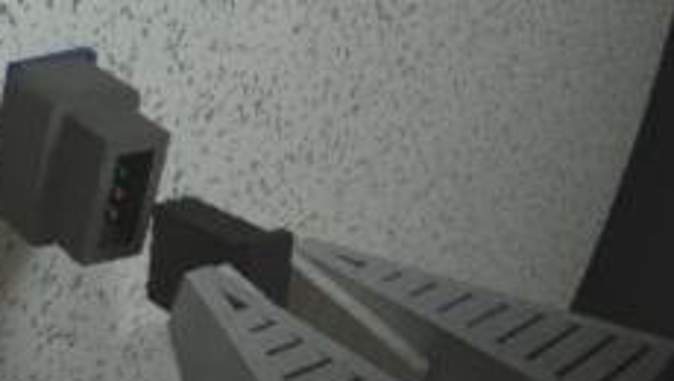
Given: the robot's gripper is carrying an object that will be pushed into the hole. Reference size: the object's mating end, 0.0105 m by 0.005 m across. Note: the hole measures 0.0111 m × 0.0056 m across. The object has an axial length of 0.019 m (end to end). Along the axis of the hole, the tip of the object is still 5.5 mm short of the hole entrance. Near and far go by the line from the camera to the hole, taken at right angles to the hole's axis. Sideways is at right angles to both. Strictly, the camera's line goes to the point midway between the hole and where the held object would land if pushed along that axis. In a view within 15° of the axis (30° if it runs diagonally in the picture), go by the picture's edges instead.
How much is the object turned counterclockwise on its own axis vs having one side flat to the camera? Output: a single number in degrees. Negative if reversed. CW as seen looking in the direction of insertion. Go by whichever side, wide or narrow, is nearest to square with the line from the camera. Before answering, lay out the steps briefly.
Across its tip, its midline runs from (162, 293) to (170, 198)
Square to the camera, that would run from (143, 291) to (189, 201)
So it's rolled about 32° counterclockwise
=> 32
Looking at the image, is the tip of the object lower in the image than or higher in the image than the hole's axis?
Lower
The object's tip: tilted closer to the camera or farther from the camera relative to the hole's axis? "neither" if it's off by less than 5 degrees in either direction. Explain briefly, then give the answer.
Tip at (166, 246)
10 mm back along its center line: (217, 274)
If it were straight, that would be at (221, 290)
The difference has a component of 11.2 px closer to the camera
At about 5.39 px/mm, that's 11.2 / 5.39 = 2.1 mm
Its back end leans asin(2.1 / 10) = 12° that way, so its tip points farther from the camera
=> Farther
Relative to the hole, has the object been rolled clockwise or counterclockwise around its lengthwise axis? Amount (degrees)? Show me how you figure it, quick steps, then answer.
Across its tip, its midline runs from (162, 293) to (170, 198)
Matched to the hole, that would run from (159, 293) to (173, 198)
So it's rolled about 5° counterclockwise
=> 5 degrees counterclockwise
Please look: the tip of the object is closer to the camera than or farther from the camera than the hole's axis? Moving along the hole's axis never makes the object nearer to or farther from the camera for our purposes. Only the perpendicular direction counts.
Farther
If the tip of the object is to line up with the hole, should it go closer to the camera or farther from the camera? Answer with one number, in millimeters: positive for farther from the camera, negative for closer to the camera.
-4.2
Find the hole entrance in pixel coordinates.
(126, 199)
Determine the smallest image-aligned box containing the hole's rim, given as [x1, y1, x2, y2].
[95, 149, 155, 249]
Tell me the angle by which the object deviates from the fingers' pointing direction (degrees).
18
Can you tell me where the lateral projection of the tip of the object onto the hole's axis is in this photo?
(155, 222)
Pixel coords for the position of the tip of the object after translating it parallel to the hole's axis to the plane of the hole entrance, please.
(138, 223)
